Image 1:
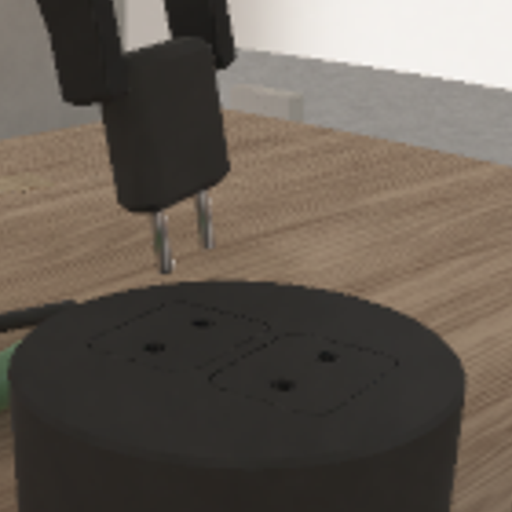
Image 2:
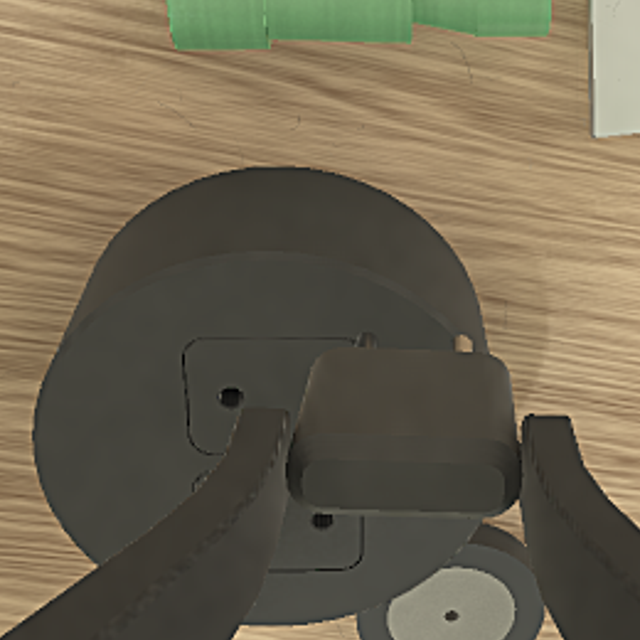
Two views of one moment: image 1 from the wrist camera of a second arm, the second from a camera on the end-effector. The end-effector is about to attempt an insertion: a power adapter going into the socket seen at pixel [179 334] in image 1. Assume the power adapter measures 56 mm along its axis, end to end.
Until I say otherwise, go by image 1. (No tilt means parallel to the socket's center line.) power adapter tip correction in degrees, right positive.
-9
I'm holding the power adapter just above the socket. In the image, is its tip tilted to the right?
Yes
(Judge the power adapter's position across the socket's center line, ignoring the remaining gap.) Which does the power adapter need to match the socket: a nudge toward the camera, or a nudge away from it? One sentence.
It needs a nudge toward the camera.
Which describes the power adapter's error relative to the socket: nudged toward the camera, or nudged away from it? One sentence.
It's nudged away from the camera.
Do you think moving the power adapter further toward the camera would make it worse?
No
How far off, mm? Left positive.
-2.1 mm
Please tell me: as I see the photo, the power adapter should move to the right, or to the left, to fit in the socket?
To the left
